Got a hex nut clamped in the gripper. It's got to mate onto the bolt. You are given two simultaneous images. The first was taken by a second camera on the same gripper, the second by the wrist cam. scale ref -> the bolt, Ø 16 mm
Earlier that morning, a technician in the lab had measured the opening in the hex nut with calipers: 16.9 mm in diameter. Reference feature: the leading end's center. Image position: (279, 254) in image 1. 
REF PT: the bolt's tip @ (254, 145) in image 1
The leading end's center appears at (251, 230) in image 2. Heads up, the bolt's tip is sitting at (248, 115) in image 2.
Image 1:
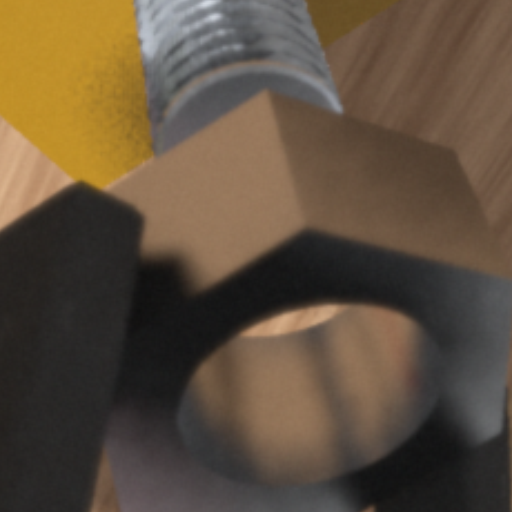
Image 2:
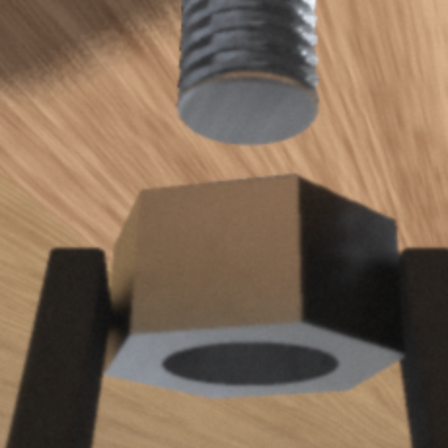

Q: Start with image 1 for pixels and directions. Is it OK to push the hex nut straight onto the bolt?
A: Yes. It's lined up and straight, so guide it straight on.
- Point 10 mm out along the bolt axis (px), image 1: (274, 226)
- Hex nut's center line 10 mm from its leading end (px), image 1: (304, 357)
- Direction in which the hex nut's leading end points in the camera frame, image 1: [-0.28, -0.59, 0.76]
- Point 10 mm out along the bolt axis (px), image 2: (247, 200)
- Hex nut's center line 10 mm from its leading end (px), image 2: (250, 328)
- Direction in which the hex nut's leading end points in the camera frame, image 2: [-0.01, -0.87, 0.50]
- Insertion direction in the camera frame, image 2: [0.00, -0.87, 0.50]
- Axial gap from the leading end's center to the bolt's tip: 13 mm
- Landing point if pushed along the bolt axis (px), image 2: (251, 115)
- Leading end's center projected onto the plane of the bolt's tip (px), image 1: (251, 142)
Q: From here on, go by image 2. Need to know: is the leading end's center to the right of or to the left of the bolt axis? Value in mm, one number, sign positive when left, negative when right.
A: 0
